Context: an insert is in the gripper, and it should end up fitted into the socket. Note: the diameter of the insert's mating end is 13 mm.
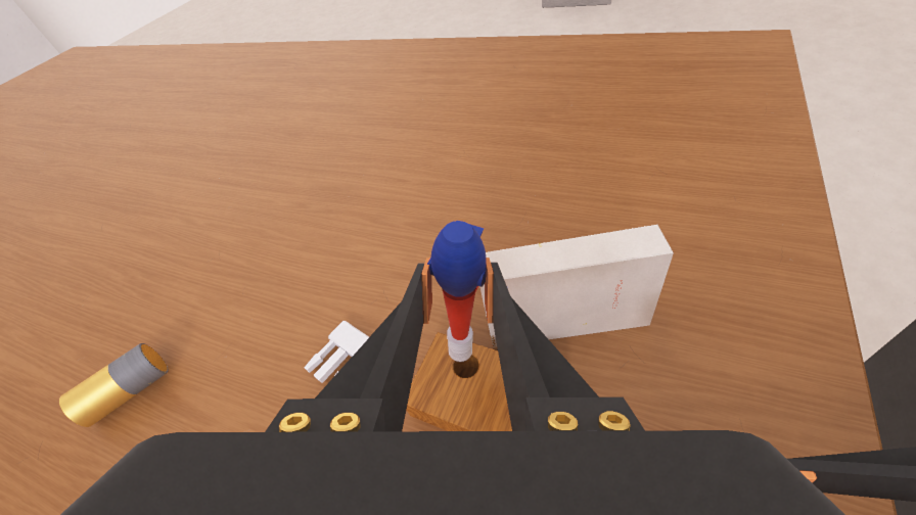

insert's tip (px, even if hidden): x=460, y=350
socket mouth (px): x=465, y=365
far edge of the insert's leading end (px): x=457, y=341
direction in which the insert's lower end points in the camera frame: [0.02, 0.65, 0.76]
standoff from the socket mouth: 9 mm
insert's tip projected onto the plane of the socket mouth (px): x=463, y=359
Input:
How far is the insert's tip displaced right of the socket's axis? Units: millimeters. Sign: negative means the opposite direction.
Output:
0
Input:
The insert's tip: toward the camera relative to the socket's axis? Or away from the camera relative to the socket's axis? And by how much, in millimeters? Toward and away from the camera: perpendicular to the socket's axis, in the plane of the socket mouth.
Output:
away, 4 mm
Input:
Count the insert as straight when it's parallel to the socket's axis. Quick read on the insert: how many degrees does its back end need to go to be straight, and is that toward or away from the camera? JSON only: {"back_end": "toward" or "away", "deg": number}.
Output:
{"back_end": "away", "deg": 3}
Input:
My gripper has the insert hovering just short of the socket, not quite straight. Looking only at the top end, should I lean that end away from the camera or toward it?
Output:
Away from the camera.
